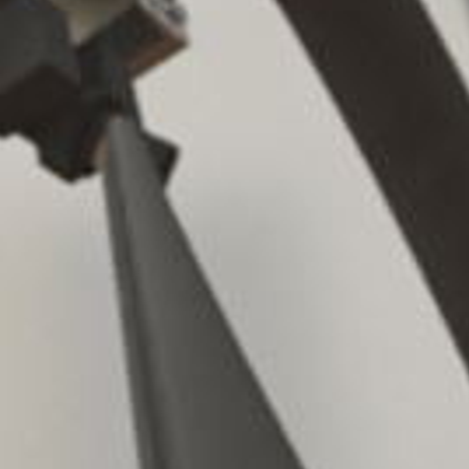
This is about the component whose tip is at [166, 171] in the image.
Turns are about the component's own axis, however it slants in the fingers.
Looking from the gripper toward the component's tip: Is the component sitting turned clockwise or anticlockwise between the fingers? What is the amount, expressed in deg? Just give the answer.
Clockwise, 13.0°

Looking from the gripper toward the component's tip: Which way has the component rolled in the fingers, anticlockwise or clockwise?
Clockwise
